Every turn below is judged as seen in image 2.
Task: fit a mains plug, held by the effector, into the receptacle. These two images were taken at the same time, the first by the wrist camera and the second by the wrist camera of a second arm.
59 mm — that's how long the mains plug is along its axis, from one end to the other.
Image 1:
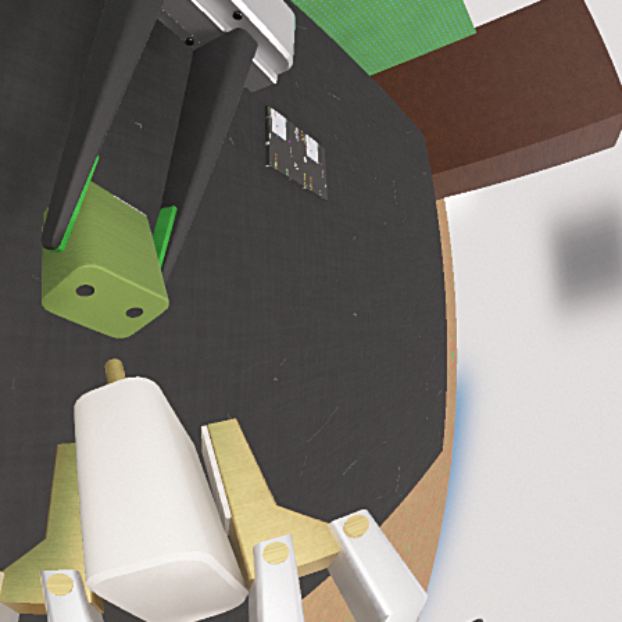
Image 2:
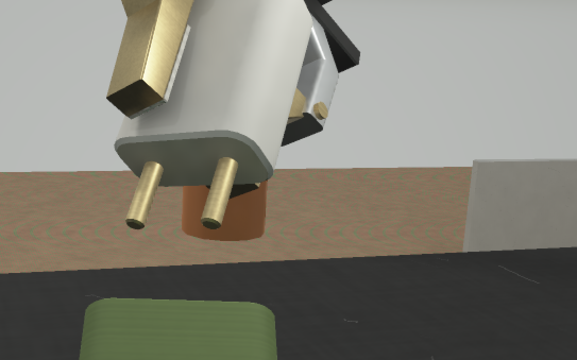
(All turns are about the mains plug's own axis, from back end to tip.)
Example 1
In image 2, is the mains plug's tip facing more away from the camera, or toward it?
Toward
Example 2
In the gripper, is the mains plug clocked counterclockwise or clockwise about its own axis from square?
Clockwise
